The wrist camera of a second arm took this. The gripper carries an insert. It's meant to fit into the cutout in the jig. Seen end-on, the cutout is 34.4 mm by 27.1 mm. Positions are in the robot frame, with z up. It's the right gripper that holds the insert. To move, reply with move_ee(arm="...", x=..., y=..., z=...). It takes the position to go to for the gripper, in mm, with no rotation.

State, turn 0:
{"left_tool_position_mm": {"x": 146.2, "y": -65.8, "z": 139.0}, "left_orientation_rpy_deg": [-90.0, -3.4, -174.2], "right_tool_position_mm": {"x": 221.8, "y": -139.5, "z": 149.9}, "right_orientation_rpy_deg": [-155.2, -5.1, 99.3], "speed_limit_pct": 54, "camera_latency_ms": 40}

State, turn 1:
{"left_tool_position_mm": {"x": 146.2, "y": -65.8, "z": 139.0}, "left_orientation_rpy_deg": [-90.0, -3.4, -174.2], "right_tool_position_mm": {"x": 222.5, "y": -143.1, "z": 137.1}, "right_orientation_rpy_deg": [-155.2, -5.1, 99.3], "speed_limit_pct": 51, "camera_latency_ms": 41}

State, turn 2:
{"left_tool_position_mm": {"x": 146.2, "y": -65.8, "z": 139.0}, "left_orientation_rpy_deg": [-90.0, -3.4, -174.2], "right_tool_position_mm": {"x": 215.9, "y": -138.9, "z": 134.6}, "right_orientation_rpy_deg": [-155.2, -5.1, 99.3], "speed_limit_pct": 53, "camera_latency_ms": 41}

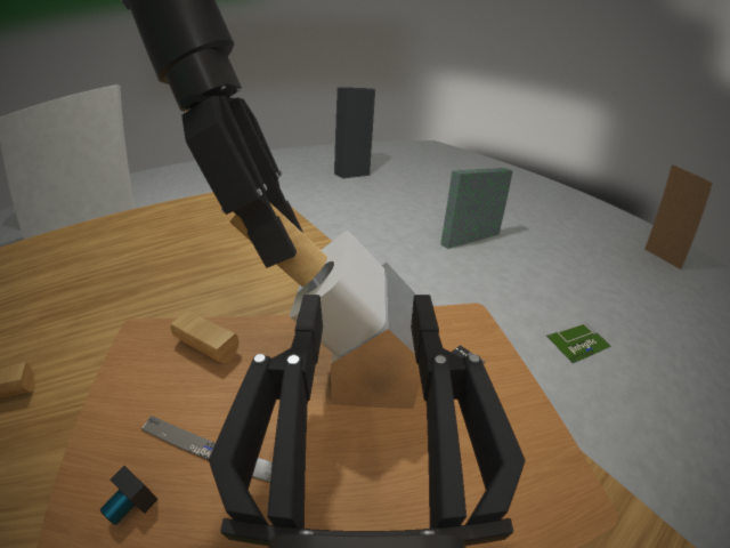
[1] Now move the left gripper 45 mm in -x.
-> move_ee(arm="left", x=101.2, y=-65.8, z=139.0)
